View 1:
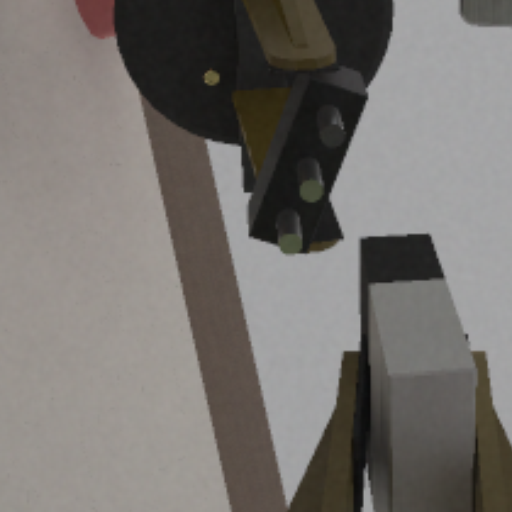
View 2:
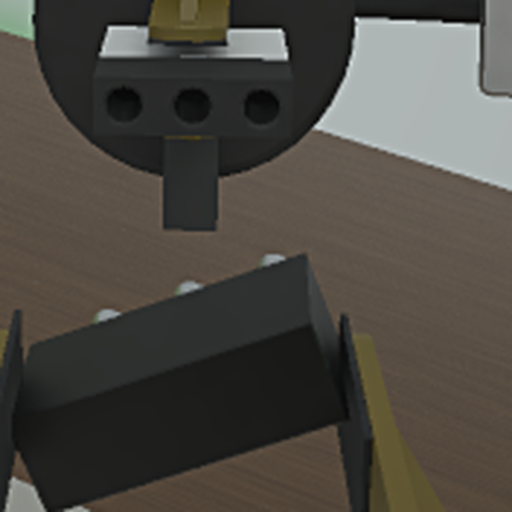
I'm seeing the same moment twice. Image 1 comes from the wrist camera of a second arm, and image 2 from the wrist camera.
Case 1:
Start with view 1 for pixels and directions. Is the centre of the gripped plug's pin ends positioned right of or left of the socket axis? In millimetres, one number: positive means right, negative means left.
-9
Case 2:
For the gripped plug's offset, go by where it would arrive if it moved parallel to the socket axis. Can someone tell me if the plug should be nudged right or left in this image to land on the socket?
It should be nudged right.
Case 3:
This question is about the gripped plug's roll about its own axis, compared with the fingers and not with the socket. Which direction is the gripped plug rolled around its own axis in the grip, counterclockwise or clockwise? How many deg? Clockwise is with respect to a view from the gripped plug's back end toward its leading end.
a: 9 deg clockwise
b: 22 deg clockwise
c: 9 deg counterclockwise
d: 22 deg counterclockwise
d
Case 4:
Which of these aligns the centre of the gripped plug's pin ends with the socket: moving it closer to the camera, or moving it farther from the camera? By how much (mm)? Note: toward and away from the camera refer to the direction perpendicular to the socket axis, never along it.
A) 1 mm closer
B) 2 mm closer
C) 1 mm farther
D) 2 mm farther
D
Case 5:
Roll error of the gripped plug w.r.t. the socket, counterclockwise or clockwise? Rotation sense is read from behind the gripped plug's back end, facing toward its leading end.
Counterclockwise
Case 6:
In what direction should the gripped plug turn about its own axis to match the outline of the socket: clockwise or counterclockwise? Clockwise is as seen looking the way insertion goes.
Clockwise
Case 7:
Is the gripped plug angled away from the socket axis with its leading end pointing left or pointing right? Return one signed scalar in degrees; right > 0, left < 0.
0
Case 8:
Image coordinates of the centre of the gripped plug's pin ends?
(311, 190)
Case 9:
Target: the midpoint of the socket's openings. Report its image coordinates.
(395, 338)
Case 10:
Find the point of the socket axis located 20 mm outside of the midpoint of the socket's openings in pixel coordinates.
(380, 277)
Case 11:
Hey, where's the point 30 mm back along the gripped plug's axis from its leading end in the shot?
(304, 141)
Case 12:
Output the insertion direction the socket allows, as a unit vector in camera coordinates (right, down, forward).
[0.14, 0.30, -0.94]
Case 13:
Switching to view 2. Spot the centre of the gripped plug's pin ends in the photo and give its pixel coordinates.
(190, 298)
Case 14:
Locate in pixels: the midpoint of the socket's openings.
(192, 107)
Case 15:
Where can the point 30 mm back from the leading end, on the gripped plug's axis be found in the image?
(177, 410)
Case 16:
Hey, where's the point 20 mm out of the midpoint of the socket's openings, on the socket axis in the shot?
(190, 144)
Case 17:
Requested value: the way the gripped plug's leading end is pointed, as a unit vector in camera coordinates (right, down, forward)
[0.05, -0.22, 0.97]
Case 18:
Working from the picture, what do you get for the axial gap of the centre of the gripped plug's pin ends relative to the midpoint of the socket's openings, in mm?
57 mm
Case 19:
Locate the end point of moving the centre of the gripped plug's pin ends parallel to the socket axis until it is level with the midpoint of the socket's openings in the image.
(195, 159)
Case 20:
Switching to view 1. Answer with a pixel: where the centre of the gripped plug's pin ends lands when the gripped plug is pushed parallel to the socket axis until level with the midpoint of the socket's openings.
(331, 339)
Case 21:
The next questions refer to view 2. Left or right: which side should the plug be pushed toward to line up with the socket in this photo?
left
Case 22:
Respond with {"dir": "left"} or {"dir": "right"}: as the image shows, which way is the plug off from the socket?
{"dir": "right"}
